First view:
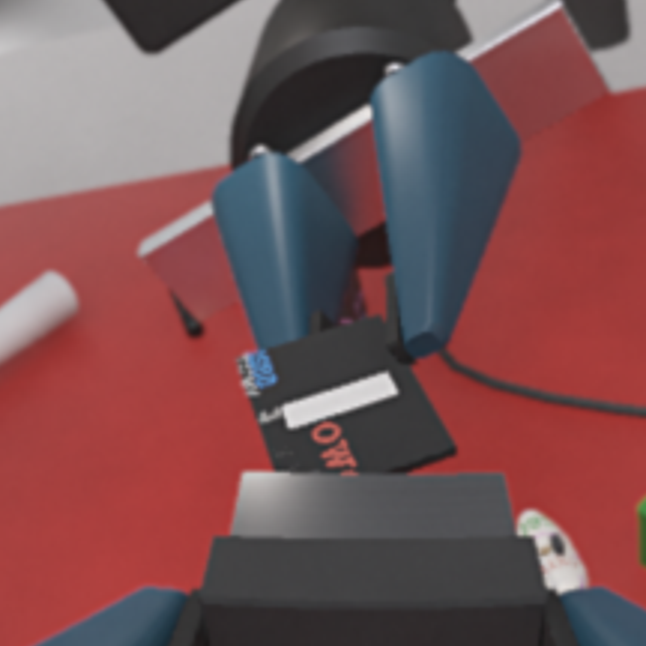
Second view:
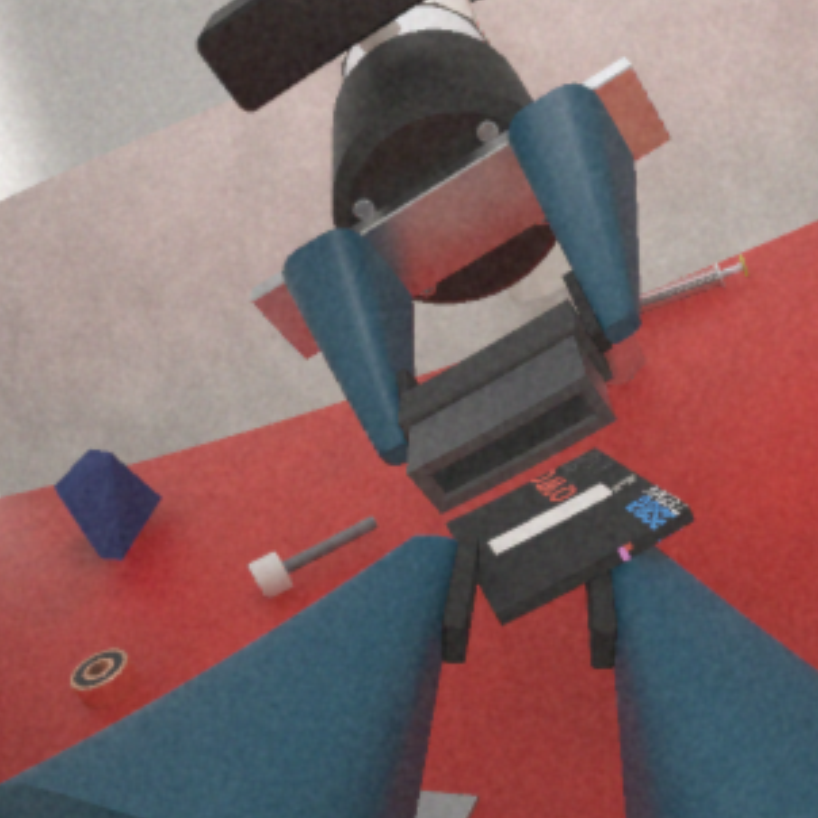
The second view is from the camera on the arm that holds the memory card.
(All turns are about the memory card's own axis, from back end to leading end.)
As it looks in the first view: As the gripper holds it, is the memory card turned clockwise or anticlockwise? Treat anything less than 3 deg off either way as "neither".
clockwise

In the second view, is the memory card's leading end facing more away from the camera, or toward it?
away

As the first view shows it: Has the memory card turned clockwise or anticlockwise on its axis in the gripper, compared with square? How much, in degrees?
clockwise, 26 deg

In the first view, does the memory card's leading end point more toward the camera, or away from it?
toward
